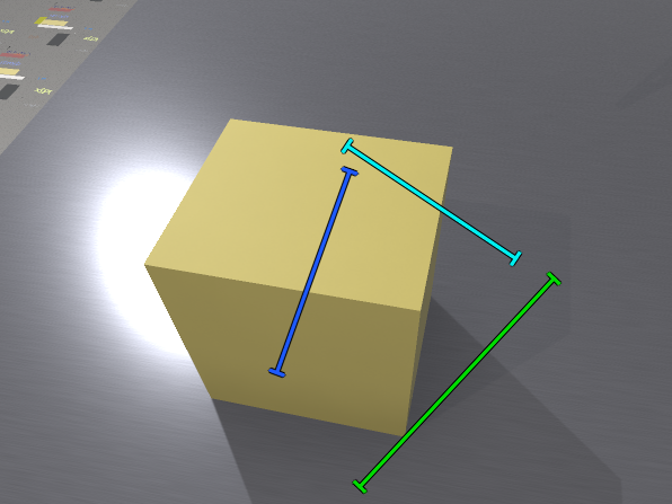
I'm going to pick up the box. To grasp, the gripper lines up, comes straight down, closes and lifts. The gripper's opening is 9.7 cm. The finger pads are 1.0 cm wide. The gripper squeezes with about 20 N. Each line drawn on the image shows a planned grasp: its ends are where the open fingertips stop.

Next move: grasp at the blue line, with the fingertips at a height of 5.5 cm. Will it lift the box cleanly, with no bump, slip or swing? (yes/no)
yes
